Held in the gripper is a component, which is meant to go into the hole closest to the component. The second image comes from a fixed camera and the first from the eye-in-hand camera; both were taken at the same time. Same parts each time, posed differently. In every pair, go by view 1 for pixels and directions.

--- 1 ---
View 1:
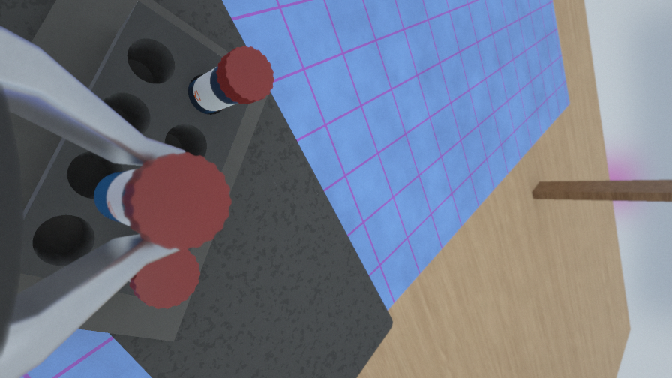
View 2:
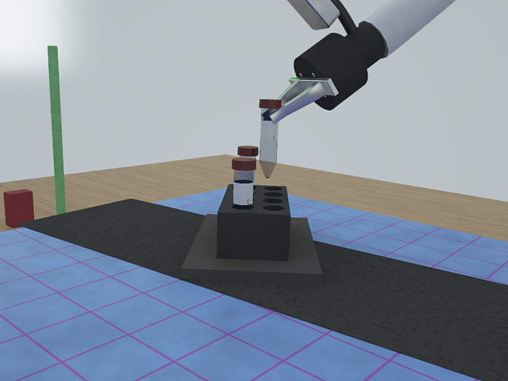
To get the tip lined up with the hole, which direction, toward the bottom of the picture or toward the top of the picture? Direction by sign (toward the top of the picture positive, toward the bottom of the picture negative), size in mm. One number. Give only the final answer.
+10
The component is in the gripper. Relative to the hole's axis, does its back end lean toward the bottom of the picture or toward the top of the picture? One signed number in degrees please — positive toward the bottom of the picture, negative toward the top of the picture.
0
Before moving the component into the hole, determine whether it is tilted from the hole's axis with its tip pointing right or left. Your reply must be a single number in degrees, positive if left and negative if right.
0
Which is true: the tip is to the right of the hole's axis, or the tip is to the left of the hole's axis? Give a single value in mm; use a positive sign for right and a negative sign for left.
+4
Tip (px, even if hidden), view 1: (114, 196)
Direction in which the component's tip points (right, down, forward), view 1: [-0.65, 0.00, 0.76]

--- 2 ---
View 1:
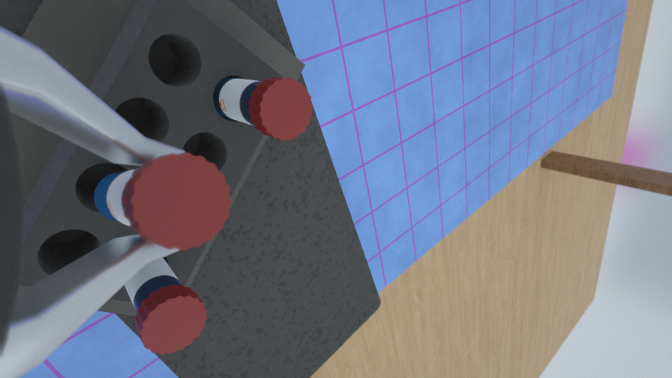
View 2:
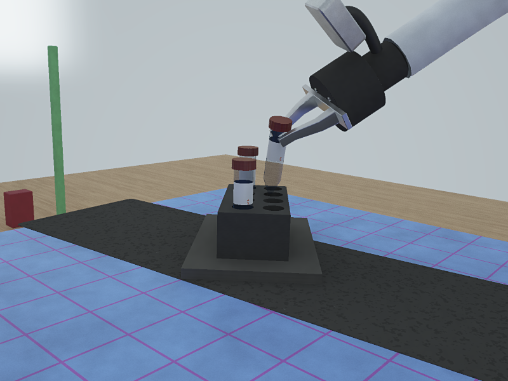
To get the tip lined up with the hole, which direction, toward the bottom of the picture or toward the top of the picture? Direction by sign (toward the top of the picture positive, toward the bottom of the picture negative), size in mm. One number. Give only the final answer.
+4
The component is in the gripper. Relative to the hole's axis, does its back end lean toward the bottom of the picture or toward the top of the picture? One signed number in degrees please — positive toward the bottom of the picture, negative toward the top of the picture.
-15
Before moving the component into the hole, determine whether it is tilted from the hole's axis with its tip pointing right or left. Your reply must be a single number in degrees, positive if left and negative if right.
+4
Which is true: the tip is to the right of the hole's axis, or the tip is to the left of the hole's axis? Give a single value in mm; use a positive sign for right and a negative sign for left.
+2
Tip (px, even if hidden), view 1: (114, 196)
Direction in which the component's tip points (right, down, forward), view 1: [-0.65, 0.00, 0.76]

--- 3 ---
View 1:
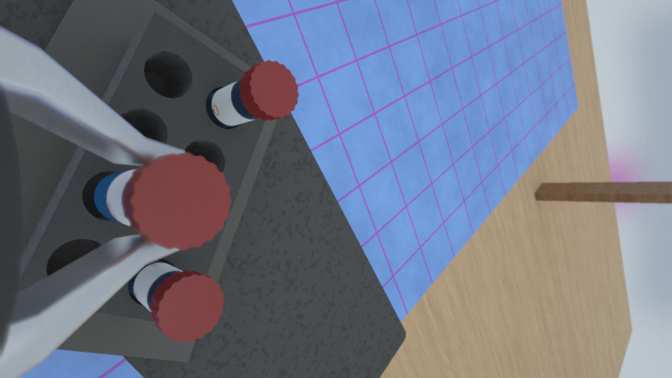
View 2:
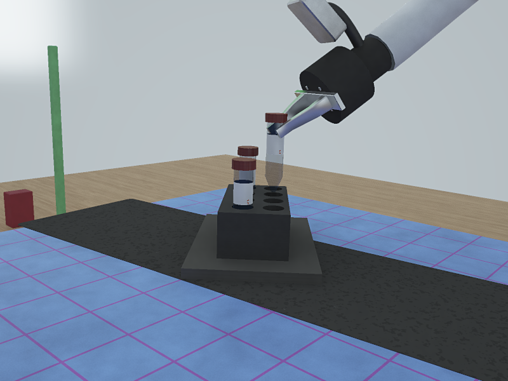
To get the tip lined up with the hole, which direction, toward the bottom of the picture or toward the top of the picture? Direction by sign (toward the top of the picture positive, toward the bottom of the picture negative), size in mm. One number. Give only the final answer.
0
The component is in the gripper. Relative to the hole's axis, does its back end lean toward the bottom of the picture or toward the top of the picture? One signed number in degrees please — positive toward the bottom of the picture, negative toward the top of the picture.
0
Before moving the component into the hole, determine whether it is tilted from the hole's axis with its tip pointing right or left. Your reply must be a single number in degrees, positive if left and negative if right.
0
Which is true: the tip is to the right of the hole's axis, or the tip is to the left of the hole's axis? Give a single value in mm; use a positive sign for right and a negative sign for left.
0
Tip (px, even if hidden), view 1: (114, 196)
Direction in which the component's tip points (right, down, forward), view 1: [-0.65, 0.00, 0.76]

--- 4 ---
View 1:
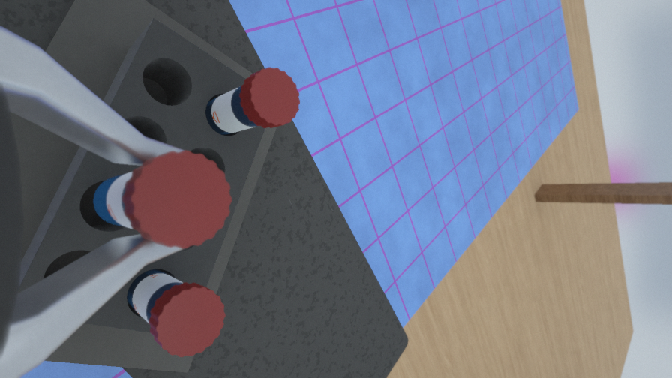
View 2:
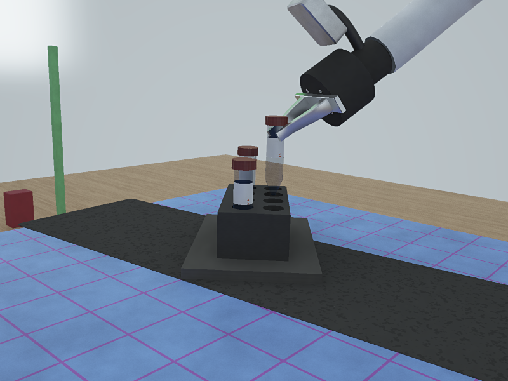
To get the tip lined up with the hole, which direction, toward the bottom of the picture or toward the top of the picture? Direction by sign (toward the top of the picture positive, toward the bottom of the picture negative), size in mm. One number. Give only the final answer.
-2
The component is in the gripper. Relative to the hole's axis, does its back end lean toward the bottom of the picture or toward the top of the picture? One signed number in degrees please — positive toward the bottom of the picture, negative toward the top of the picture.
-1
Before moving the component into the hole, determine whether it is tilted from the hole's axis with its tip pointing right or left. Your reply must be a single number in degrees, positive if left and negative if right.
0
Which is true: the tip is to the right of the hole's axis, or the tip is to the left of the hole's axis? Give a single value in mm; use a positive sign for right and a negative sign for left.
+1
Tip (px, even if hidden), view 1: (113, 200)
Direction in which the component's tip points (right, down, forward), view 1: [-0.66, 0.03, 0.75]

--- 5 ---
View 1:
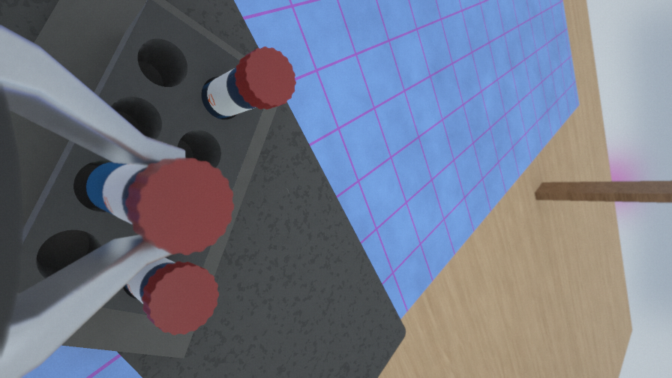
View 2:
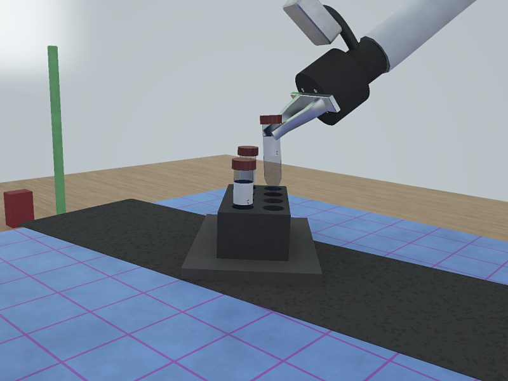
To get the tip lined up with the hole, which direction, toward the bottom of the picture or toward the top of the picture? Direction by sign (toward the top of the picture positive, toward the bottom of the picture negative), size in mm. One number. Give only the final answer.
-1
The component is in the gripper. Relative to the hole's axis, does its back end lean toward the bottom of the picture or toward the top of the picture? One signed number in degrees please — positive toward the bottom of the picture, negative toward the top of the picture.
+4
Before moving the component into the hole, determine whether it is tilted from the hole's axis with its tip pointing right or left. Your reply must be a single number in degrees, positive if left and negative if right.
+3
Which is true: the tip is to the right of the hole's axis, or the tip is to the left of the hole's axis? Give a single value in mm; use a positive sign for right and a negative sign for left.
0
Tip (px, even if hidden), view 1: (105, 183)
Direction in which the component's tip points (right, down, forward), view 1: [-0.69, -0.08, 0.72]

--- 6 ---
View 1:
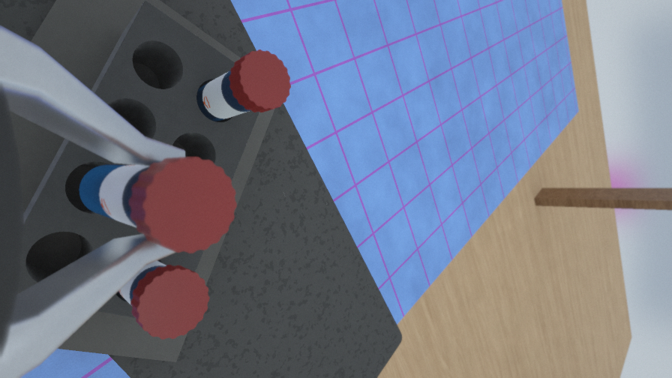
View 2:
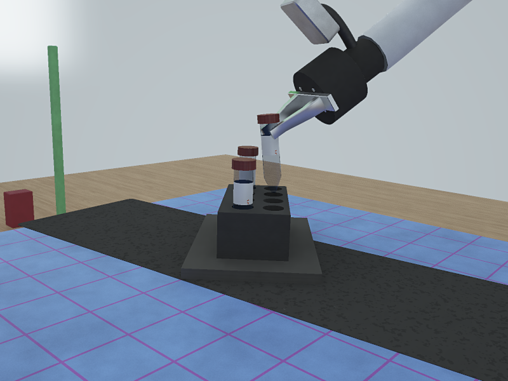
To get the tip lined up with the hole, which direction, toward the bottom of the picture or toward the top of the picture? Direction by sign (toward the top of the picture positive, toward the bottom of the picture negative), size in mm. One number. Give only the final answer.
0
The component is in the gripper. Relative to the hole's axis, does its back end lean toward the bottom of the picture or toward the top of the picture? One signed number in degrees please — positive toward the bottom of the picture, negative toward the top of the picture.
+3
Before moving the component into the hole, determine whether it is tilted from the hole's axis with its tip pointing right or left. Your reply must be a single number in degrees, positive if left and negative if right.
+6
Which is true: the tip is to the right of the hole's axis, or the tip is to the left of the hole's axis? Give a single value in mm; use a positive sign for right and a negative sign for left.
-1
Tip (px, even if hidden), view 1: (96, 187)
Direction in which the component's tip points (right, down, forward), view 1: [-0.72, -0.05, 0.69]
